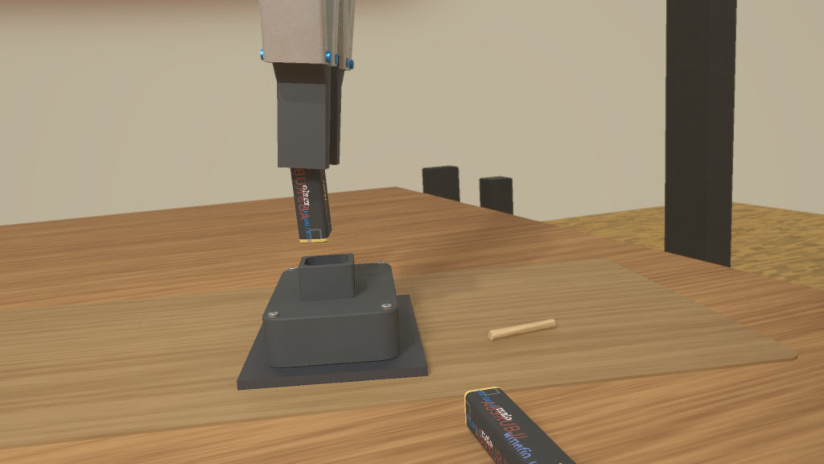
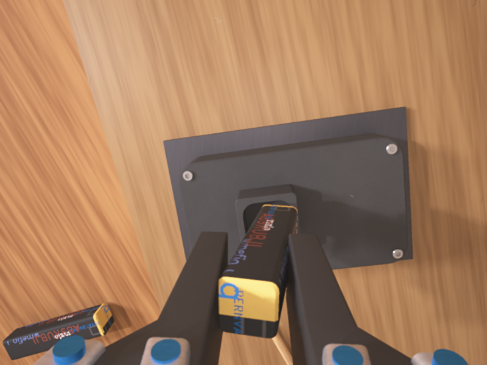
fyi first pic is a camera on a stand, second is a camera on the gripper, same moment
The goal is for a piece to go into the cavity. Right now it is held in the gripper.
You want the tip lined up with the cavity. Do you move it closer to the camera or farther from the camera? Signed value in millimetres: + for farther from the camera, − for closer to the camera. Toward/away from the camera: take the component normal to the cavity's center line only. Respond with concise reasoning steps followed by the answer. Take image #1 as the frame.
Image #1: tip at (316, 238), cavity at (326, 259)
Image #2: tip at (279, 222), cavity at (269, 225)
Let g be the gap along the axis, d the offset away from image #1's camera, and s the offset to the right in image #1
s ≈ -4.1 mm
In image #1 it looks 10.8 mm out along the axis: 0.98 g + 0.2 d = 10.8
In image #2 it looks 3.9 mm across the axis (right is positive): 0.99 d + 0.17 s = 3.9
Solving: g = 10.1 mm, d = 4.6 mm
Answer: -4.6
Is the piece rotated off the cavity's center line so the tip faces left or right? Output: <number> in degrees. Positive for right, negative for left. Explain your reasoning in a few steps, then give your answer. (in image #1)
Tip at (316, 238)
30 mm back along its center line: (308, 178)
If it were straight, that would be at (311, 176)
The difference has a component of 2.6 px left
At about 2.13 px/mm, that's 2.6 / 2.13 = 1.2 mm
Its tail end leans asin(1.2 / 30) = 2° that way, so its tip points right
Answer: 2
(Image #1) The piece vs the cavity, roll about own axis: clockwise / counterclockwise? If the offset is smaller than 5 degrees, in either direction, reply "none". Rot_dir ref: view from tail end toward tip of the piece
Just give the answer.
Clockwise
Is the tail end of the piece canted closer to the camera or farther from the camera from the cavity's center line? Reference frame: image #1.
Closer
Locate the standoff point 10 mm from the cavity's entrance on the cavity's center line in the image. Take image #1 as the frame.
(325, 239)
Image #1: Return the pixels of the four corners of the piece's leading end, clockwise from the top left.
(306, 234), (331, 233), (326, 242), (300, 243)
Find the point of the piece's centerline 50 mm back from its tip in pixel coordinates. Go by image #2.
(255, 285)
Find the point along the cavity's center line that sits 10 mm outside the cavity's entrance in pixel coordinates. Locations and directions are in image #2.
(269, 234)
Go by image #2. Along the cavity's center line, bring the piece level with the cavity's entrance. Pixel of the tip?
(278, 214)
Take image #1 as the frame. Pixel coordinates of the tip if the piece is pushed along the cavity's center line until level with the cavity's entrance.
(317, 258)
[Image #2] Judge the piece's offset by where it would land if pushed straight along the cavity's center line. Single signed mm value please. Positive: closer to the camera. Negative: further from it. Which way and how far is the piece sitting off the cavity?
4.7
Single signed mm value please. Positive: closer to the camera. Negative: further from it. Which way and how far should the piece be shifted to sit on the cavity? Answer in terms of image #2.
-4.7
